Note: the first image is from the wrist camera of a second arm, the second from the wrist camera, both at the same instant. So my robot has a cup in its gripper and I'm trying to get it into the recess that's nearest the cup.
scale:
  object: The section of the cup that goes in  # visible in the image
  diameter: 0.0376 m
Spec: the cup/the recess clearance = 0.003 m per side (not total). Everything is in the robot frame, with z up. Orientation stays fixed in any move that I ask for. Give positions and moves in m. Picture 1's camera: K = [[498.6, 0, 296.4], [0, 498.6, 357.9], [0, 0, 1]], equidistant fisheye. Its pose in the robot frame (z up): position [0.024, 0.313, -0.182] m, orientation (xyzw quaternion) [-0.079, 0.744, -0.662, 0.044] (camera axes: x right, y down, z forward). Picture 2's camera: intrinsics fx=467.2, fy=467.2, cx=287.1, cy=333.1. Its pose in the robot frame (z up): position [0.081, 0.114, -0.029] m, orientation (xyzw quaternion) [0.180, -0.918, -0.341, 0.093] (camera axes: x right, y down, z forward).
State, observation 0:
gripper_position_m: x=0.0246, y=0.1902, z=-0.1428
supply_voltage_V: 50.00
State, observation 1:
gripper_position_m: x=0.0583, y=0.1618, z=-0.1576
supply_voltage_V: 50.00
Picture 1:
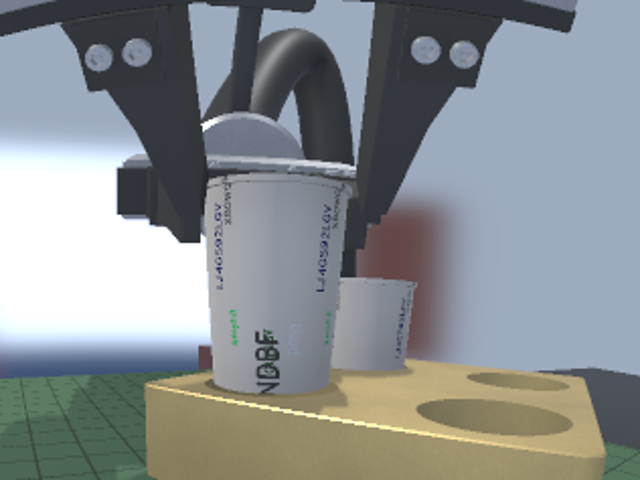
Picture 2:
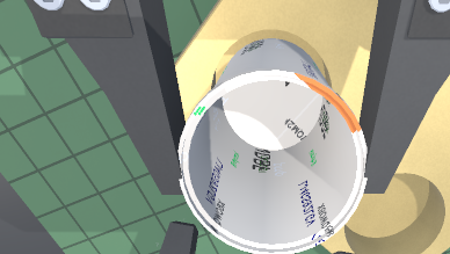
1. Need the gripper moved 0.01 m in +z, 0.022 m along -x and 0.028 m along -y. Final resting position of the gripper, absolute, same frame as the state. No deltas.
x=0.0363, y=0.1338, z=-0.1476
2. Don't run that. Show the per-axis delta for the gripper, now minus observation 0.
x=0.0337, y=-0.0284, z=-0.0148
